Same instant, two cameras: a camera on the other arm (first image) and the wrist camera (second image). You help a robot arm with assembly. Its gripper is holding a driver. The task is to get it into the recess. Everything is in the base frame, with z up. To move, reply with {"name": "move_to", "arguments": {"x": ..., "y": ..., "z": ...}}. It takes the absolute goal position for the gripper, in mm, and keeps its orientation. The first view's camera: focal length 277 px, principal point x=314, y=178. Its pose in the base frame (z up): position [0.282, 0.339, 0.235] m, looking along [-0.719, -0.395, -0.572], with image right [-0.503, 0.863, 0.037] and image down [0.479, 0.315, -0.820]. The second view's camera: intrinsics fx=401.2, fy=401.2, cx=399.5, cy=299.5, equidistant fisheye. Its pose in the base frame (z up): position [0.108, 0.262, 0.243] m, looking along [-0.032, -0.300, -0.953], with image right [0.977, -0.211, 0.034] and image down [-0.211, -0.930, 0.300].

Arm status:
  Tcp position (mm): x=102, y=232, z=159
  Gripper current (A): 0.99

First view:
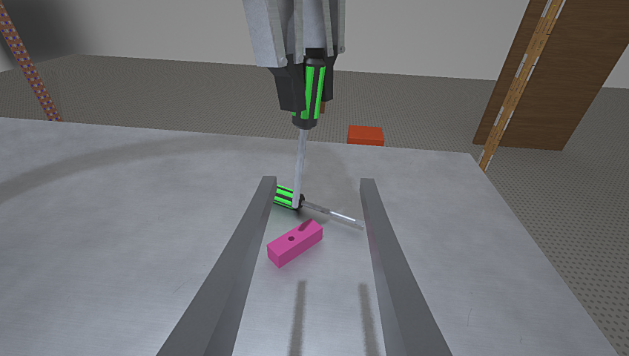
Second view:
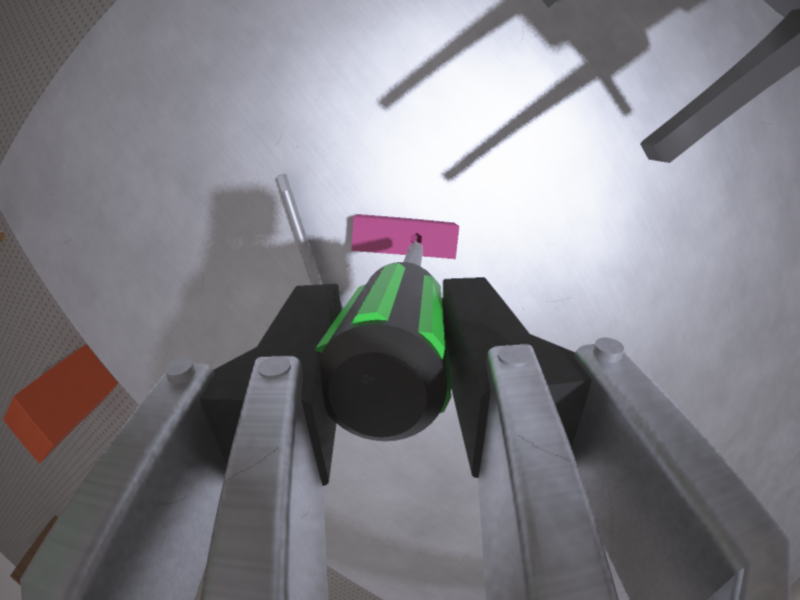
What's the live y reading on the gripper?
232 mm

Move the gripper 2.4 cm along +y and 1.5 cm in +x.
{"name": "move_to", "arguments": {"x": 117, "y": 256, "z": 159}}

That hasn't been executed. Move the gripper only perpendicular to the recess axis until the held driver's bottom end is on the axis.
{"name": "move_to", "arguments": {"x": 105, "y": 229, "z": 159}}
